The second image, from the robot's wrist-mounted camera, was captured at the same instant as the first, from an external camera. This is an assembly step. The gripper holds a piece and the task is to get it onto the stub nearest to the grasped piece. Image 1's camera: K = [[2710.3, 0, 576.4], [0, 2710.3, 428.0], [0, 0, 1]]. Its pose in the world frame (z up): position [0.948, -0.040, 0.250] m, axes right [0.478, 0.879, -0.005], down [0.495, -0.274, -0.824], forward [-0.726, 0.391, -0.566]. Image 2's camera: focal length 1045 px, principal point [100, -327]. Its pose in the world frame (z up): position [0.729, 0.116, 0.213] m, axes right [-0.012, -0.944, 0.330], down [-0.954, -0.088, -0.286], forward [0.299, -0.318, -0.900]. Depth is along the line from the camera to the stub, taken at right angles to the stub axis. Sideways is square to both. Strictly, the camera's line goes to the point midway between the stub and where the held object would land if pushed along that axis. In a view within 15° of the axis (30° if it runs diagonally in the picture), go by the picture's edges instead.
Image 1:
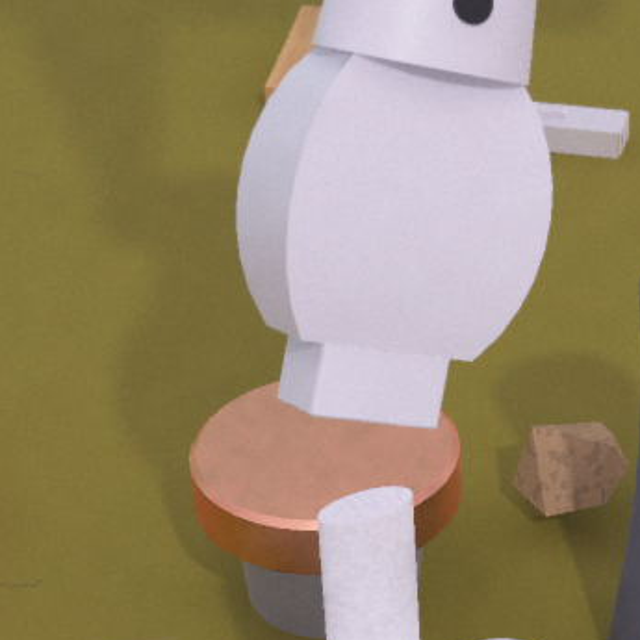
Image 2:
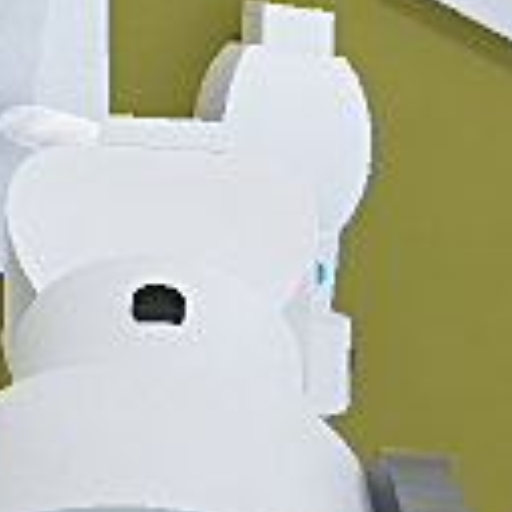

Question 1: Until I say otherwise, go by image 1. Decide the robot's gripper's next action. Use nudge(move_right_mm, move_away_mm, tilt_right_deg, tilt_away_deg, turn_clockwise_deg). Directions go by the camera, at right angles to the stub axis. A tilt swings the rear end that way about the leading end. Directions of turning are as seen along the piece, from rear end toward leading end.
nudge(0.3, 1.8, -14, -26, 0)
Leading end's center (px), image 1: [356, 414]
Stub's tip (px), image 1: [365, 505]
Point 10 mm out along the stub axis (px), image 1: [361, 435]
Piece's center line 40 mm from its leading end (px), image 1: [420, 68]
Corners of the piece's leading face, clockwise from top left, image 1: [274, 398], [399, 412], [438, 430], [311, 416]
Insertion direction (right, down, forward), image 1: [0.01, 0.82, 0.57]
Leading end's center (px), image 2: [161, 155]
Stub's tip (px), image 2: [117, 155]
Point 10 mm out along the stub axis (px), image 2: [143, 164]
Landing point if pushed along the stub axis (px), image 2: [123, 143]
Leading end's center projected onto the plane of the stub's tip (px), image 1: [362, 514]
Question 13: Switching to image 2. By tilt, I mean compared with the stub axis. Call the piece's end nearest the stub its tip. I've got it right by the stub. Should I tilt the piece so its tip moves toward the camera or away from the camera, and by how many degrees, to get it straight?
Tip toward the camera, 17°
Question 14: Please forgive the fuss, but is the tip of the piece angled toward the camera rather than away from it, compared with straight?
No
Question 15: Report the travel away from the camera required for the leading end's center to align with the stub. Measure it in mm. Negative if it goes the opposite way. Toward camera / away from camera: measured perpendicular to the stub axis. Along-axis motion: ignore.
-0.4
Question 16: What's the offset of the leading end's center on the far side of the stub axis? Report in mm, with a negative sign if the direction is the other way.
0.4
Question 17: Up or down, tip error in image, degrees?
Up 24°
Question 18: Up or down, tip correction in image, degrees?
Down 24°
